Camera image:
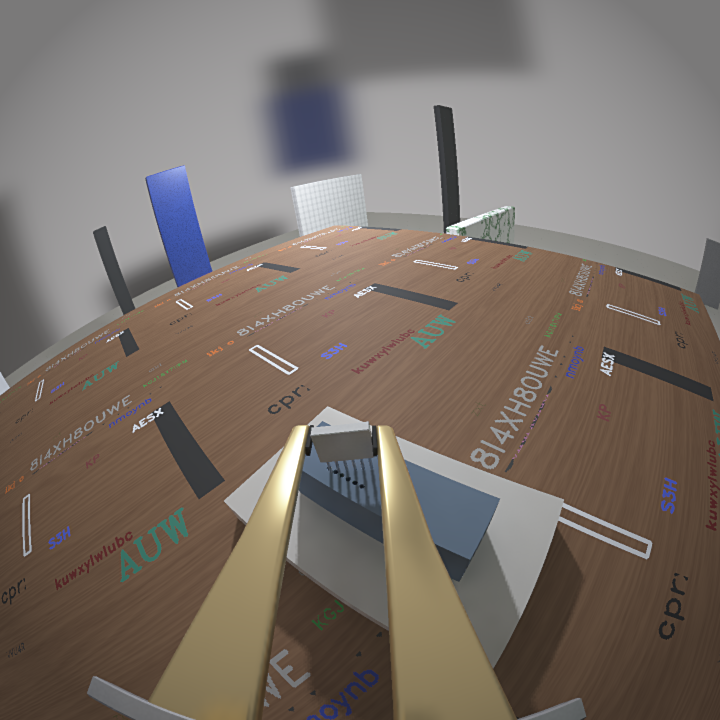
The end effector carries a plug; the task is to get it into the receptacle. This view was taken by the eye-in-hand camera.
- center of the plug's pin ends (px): [351, 469]
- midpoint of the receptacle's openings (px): [345, 477]
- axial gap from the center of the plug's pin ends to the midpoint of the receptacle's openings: 0 mm
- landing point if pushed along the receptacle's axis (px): [351, 470]
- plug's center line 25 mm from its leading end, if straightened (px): [341, 430]

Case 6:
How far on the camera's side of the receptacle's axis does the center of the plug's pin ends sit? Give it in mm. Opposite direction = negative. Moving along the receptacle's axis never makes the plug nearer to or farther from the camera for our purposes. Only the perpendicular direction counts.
-3

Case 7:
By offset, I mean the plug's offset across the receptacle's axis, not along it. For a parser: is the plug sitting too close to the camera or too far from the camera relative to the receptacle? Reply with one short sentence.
It is too far from the camera.

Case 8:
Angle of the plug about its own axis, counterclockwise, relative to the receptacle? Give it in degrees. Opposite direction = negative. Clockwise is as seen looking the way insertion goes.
+37
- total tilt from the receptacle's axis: 2°
